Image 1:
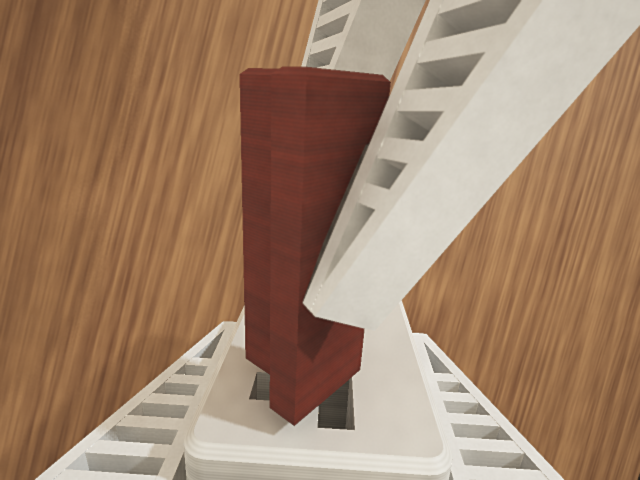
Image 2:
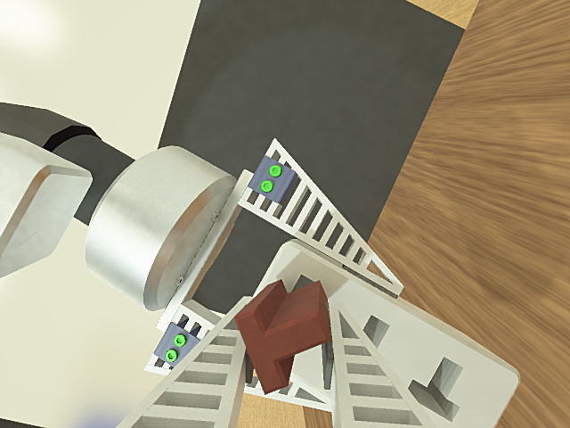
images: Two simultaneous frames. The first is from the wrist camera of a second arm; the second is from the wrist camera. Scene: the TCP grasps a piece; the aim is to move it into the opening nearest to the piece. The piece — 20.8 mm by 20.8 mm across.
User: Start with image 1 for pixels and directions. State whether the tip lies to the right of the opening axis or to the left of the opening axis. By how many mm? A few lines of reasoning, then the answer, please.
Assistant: Tip at (292, 375), opening at (302, 388)
Gap along the axis ≈ 3.1 mm
Pushed straight in, it lands at (291, 387)
Its miss has a component of 11.0 px to the left
Scale that way ≈ 4.64 px/mm
Offset = 11.0 / 4.64 = 2.4 mm
Final answer: 2.4 mm left
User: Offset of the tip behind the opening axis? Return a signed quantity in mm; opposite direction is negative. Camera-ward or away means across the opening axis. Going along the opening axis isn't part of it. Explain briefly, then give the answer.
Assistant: Tip at (292, 375), opening at (302, 388)
Gap along the axis ≈ 3.1 mm
Pushed straight in, it lands at (291, 387)
Its miss has a component of 0.7 px away from the viewer
Scale that way ≈ 3.13 px/mm
Offset = 0.7 / 3.13 = 0.2 mm
Final answer: 0.2
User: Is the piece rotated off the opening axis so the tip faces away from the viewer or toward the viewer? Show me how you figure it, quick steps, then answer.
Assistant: If it were straight, the piece would be seen about 52° from end-on
It's seen about 50° from end-on
Its tail end leans 52 - 50 = 2° toward the viewer, so its tip points away from the viewer
Final answer: away
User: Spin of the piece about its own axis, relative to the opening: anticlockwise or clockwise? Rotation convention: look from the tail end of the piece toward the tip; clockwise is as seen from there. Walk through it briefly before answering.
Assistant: Across its tip, its midline runs from (262, 356) to (326, 396)
Matched to the opening, that would run from (248, 372) to (335, 378)
So it's rolled about 37° clockwise
Final answer: clockwise
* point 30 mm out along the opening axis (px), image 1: (307, 259)
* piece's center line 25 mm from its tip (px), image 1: (295, 269)
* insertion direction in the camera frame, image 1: [-0.05, 0.94, 0.32]
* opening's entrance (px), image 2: (297, 301)
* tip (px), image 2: (300, 298)
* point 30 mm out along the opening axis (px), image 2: (295, 319)
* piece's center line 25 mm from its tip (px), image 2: (296, 311)
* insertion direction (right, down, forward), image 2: [0.07, 0.04, 1.00]
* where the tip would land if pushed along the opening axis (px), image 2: (300, 296)
